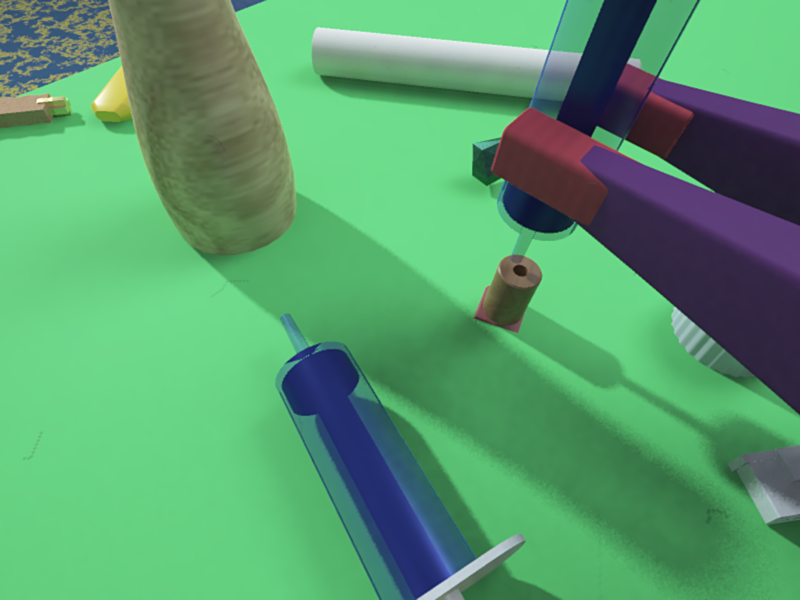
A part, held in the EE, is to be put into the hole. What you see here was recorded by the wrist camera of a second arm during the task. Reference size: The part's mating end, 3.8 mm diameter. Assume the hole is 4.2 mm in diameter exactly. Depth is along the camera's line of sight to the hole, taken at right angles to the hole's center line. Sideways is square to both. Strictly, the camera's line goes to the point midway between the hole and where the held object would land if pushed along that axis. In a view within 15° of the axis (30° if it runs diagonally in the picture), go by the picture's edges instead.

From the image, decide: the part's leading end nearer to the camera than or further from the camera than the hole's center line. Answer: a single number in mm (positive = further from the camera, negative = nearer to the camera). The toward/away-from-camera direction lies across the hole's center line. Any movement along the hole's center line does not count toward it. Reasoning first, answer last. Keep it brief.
Tip at (516, 259), hole at (520, 270)
Gap along the axis ≈ 2.7 mm
Pushed straight in, it lands at (513, 265)
Its miss has a component of 1.6 px further from the camera
Scale that way ≈ 2.73 px/mm
Offset = 1.6 / 2.73 = 0.6 mm
Answer: 0.6
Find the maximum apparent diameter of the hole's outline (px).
16 px
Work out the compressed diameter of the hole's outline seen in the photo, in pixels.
11 px
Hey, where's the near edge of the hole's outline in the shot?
(518, 275)
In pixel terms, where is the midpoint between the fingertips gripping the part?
(546, 107)
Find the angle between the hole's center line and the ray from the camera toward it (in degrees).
43 degrees
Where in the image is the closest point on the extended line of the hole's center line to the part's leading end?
(523, 264)
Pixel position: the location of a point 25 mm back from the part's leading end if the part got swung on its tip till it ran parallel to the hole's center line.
(547, 187)
